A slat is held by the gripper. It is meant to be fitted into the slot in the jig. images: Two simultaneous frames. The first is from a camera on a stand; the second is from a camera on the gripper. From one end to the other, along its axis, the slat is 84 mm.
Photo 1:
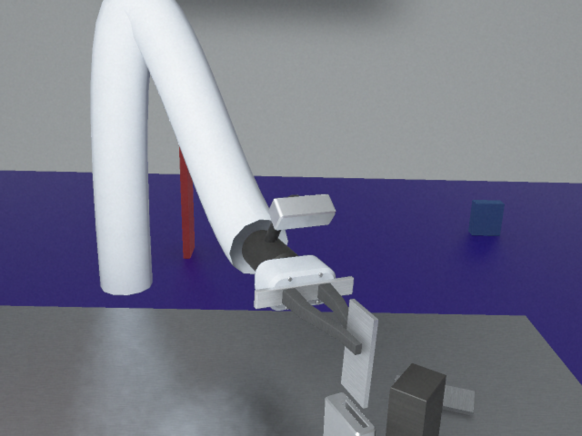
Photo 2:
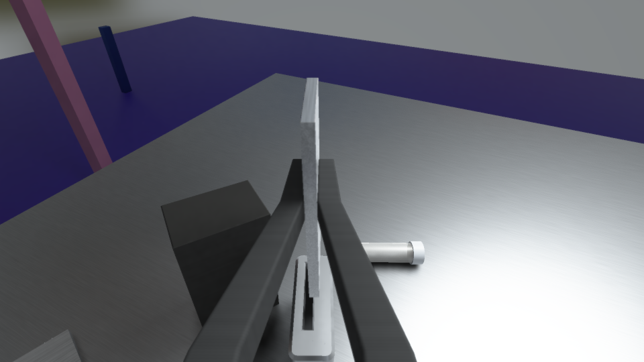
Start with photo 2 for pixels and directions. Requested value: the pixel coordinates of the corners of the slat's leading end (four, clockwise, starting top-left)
[312, 234], [320, 234], [319, 297], [309, 297]

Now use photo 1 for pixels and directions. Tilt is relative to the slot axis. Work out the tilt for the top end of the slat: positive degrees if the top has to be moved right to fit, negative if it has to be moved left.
-2°

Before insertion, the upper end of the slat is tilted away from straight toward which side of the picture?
Right

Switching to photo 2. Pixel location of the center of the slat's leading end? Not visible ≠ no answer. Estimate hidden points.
[315, 262]

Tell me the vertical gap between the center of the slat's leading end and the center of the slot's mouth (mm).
21.6

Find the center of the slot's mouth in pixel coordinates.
[308, 292]

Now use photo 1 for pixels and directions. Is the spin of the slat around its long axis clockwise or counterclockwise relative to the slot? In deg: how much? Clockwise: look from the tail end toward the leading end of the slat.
1 deg clockwise

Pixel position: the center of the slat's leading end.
[353, 395]

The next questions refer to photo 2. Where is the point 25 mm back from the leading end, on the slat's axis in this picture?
[314, 225]

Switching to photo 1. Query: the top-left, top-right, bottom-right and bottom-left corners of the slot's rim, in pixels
[340, 401], [345, 400], [368, 425], [363, 427]

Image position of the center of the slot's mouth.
[354, 413]

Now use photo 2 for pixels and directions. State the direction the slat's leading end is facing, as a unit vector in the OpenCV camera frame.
[0.01, 0.81, 0.59]

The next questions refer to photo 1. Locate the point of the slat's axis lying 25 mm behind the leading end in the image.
[356, 370]

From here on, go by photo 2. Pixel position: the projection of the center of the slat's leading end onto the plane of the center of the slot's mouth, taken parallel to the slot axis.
[314, 289]

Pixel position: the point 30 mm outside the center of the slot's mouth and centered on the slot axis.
[308, 254]

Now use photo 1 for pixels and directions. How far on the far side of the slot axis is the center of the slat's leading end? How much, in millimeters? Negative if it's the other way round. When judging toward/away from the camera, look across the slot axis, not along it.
-3.6

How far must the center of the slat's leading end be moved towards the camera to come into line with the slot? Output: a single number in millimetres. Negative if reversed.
-3.6

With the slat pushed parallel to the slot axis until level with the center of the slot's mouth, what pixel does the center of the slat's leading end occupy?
[352, 415]
